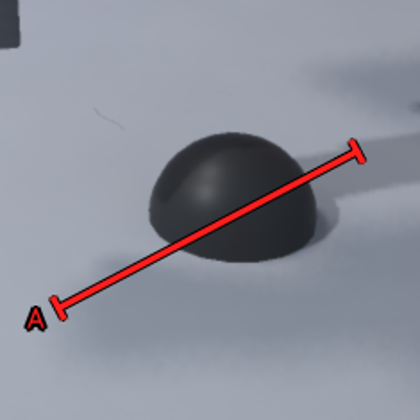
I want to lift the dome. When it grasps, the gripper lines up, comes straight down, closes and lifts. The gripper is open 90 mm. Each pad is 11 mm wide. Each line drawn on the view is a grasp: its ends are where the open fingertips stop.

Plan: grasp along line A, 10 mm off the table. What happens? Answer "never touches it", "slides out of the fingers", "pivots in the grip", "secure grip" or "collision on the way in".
slides out of the fingers
